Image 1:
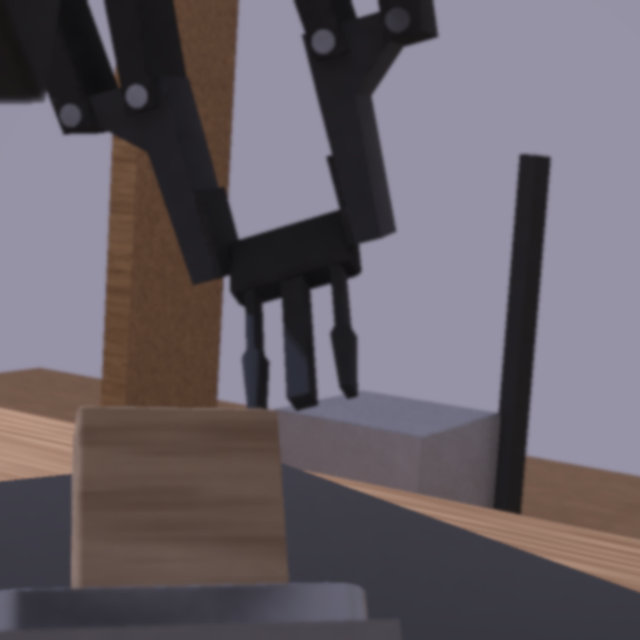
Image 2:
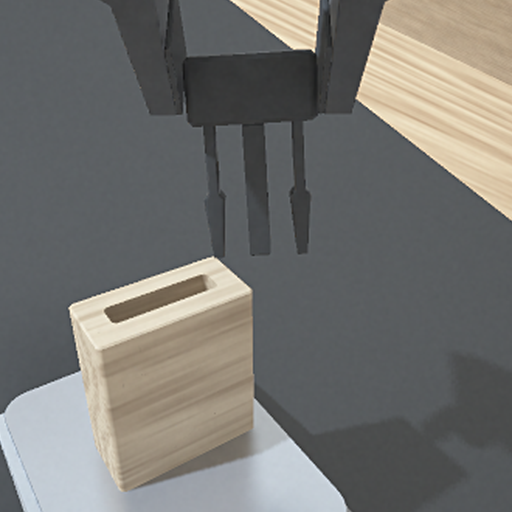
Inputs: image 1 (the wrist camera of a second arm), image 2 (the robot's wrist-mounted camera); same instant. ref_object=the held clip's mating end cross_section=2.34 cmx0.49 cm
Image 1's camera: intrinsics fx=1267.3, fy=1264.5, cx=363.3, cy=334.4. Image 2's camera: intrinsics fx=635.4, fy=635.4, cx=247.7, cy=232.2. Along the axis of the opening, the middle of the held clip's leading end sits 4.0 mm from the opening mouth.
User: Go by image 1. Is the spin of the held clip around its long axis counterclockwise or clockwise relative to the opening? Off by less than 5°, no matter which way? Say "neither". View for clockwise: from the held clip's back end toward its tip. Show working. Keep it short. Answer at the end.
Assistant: Across its tip, its midline runs from (251, 417) to (354, 390)
Matched to the opening, that would run from (247, 399) to (356, 407)
So it's rolled about 34° clockwise
Answer: clockwise

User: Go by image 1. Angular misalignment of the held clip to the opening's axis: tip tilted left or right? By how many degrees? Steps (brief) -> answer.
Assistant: Tip at (302, 403)
30 mm back along its center line: (295, 282)
If it were straight, that would be at (292, 266)
The difference has a component of 3.9 px right
At about 4.93 px/mm, that's 3.9 / 4.93 = 0.8 mm
Its back end leans asin(0.8 / 30) = 2° that way, so its tip points left
Answer: left, 2°

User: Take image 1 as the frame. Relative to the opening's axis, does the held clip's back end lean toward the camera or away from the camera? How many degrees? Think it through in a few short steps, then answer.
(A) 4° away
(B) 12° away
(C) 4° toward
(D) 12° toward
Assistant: Tip at (302, 403)
30 mm back along its center line: (295, 282)
If it were straight, that would be at (292, 266)
The difference has a component of 14.1 px away from the camera
At about 2.36 px/mm, that's 14.1 / 2.36 = 6.0 mm
Its back end leans asin(6.0 / 30) = 12° that way, so its tip points toward the camera
Answer: B

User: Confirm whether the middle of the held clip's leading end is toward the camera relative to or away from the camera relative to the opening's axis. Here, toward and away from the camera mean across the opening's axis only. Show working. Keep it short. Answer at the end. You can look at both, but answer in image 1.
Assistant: Image 1: tip at (302, 403), opening at (174, 425)
Image 2: tip at (260, 252), opening at (162, 297)
Let g be the gap along the axis, d the offset away from image 1's camera, and s the offset to the right in image 1
s ≈ 24.2 mm
In image 1 it looks 3.2 mm out along the axis: 0.93 g - 0.37 d + 0.02 s = 3.2
In image 2 it looks 7.7 mm out along the axis: 0.82 g + 0.56 d + 0.11 s = 7.7
Solving: g = 4.1 mm, d = 3.0 mm
Answer: away
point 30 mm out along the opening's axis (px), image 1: (170, 283)
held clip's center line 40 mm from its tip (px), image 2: (249, 71)
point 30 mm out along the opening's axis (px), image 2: (149, 169)
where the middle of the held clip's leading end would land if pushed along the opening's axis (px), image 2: (260, 267)
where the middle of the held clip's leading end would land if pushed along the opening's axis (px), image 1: (304, 423)

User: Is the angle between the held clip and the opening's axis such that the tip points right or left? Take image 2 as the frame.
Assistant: right
